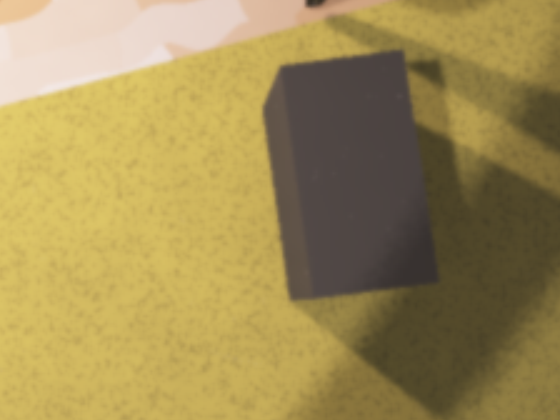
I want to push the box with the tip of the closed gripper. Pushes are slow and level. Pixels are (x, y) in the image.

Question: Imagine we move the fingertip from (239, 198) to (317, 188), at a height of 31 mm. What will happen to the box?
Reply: It slides along with almost no turn.

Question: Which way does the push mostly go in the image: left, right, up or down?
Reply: right
